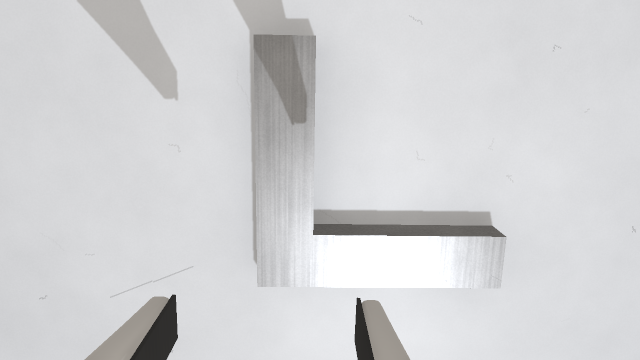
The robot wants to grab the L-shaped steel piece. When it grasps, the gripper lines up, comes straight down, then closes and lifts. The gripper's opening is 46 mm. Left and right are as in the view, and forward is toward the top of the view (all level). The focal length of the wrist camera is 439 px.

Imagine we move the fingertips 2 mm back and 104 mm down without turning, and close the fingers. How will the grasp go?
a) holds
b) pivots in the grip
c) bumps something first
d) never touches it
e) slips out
a

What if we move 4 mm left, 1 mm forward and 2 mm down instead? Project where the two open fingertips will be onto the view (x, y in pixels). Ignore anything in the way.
(163, 309) and (339, 312)

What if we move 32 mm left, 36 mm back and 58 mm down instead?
(147, 322) and (261, 324)

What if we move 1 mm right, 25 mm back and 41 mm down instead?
(218, 320) and (345, 322)
